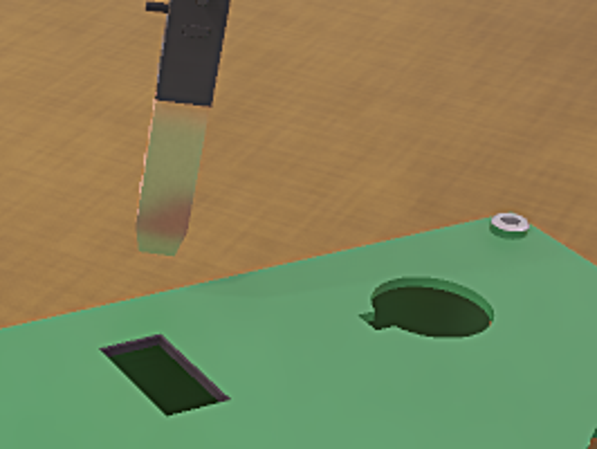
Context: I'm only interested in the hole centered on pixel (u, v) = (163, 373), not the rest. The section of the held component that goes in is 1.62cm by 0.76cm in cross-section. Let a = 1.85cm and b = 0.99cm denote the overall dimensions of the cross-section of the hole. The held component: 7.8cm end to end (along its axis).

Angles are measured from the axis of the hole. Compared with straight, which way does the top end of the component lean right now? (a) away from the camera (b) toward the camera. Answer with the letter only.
a
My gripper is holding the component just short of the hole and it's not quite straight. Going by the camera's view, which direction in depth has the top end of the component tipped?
Away from the camera
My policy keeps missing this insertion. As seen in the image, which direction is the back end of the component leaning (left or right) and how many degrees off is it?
Right, 3 degrees
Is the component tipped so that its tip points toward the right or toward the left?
Its tip points toward the left.
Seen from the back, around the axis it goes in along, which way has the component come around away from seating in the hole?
Clockwise
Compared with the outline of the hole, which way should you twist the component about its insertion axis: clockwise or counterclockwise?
Twist it counterclockwise.
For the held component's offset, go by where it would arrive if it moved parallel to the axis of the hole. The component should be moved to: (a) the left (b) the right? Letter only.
b
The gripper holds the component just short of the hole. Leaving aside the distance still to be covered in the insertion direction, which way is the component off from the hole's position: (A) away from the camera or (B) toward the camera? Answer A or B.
A
